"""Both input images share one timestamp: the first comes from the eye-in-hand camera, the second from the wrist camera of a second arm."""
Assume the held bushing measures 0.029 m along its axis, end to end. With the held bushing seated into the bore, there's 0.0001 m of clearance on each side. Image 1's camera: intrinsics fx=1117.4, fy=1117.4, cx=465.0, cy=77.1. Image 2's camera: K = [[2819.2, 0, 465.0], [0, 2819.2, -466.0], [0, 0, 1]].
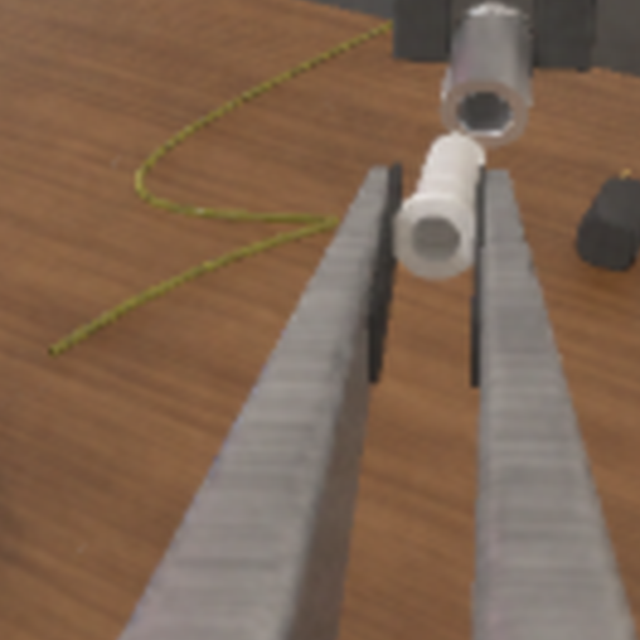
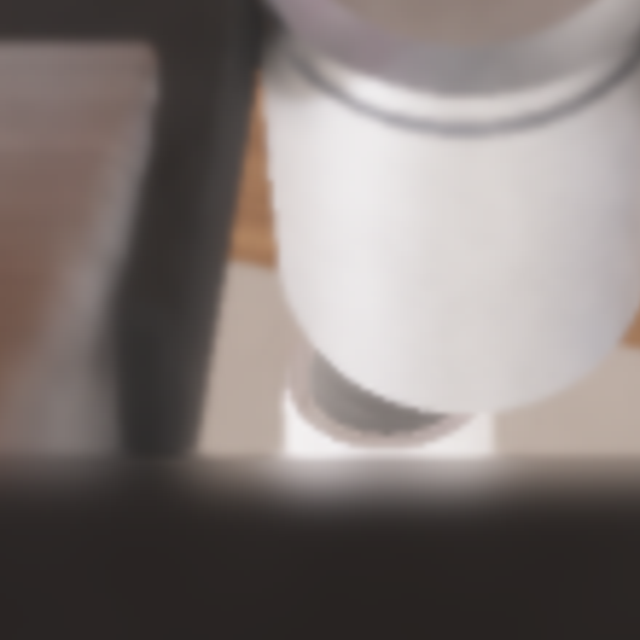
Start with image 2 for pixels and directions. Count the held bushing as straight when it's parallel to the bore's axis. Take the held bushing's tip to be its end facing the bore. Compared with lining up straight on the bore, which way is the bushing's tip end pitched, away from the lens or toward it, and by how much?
Away from the lens, 20°
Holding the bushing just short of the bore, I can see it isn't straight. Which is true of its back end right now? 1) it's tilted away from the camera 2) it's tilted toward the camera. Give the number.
2
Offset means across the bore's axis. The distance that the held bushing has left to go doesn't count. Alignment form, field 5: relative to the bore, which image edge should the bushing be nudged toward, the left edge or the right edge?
Right edge
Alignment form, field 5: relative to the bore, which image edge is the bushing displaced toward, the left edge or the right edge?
Left edge
